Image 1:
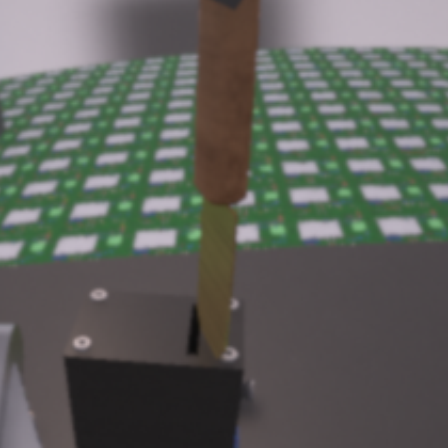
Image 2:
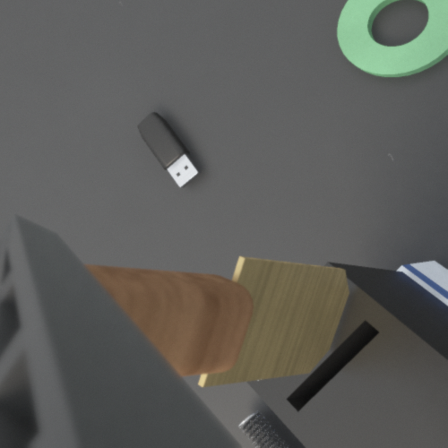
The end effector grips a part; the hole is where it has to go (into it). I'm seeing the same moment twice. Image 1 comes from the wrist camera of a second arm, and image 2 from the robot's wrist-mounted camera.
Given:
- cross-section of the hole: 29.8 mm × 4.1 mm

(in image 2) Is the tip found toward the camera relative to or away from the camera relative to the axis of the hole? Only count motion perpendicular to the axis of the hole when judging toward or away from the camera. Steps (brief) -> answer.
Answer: Image 2: tip at (338, 320), hole at (330, 367)
Image 1: tip at (210, 345), hole at (194, 328)
Let g be the gap along the axis, d the offset away from image 2's camera, and s the offset downward in image 2
s ≈ -11.1 mm
In image 2 it looks -4.7 mm out along the axis: 0.38 g + 0.92 d + 0.07 s = -4.7
In image 1 it looks -5.4 mm out along the axis: 0.8 g + 0.46 d + 0.39 s = -5.4
Solving: g = 1.5 mm, d = -4.9 mm
=> Toward
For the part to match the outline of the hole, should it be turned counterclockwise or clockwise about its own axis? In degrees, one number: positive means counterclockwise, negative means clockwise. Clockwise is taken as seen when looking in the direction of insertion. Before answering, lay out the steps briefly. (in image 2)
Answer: Across its tip, its midline runs from (328, 348) to (348, 292)
Matched to the hole, that would run from (318, 341) to (359, 299)
So it's rolled about 22° counterclockwise
=> -22
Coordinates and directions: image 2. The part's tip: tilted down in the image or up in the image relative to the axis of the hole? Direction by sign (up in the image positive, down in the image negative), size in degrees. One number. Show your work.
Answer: Tip at (338, 320)
50 mm back along its center line: (234, 322)
If it were straight, that would be at (234, 322)
The difference has a component of 0.0 px up in the image
At about 5.17 px/mm, that's 0.0 / 5.17 = 0.0 mm
Its back end leans asin(0.0 / 50) = 0° that way
=> 0
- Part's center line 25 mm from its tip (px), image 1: (214, 282)
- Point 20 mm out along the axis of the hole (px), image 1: (197, 280)
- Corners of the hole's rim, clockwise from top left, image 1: (192, 304), (203, 304), (197, 355), (185, 355)
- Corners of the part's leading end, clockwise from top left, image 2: (346, 292), (349, 293), (329, 349), (327, 348)
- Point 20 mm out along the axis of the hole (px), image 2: (294, 371)
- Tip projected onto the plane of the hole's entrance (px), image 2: (340, 320)
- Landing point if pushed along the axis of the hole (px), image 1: (209, 348)
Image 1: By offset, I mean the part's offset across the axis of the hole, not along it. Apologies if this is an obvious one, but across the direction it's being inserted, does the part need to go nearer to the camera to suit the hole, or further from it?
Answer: further
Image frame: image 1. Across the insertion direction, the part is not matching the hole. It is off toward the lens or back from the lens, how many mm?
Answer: Toward the lens, 10.8 mm.
